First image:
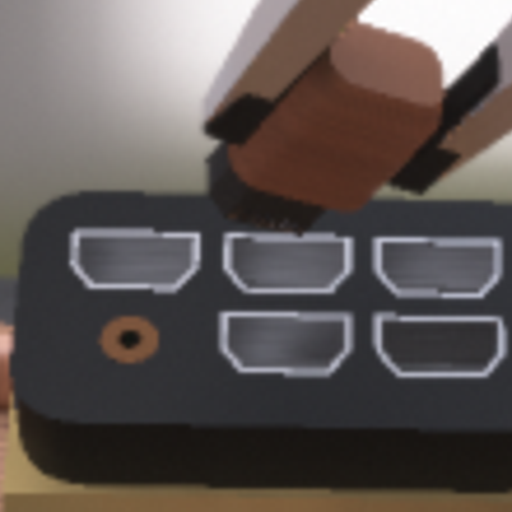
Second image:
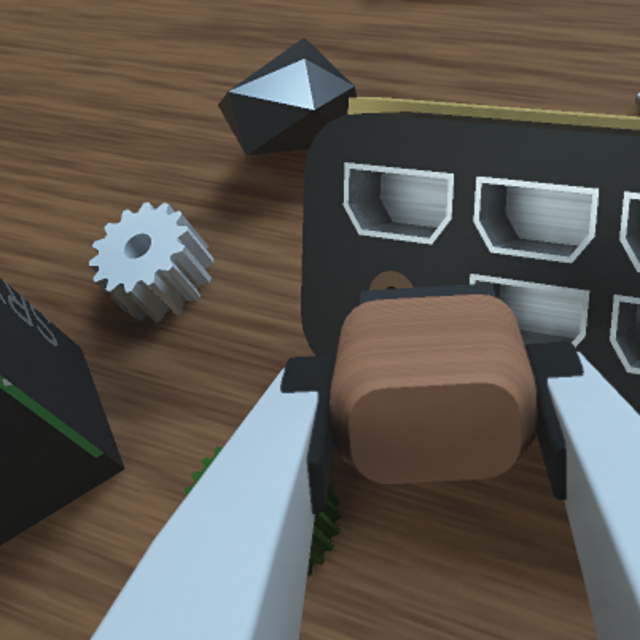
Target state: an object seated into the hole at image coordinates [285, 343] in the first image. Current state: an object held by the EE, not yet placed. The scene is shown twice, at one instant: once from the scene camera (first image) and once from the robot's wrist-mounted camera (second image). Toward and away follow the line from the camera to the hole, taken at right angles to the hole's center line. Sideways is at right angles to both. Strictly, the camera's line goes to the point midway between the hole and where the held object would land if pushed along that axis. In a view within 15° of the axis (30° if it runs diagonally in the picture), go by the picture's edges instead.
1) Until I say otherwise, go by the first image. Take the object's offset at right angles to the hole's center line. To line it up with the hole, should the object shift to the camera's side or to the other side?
the camera's side
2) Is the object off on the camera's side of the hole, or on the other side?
the other side
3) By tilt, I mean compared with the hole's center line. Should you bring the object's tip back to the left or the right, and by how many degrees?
The right, 27°
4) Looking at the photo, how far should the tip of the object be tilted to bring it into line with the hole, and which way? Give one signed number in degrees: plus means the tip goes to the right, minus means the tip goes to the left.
27°
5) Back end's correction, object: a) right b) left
b
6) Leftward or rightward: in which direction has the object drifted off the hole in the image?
Leftward
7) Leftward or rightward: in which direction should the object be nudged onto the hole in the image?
Rightward
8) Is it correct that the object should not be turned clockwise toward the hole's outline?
No
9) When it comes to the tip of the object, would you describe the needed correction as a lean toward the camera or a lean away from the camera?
Toward
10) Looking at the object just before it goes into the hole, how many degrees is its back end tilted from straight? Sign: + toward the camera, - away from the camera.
+6°
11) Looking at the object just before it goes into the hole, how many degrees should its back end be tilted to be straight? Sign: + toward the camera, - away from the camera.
-6°
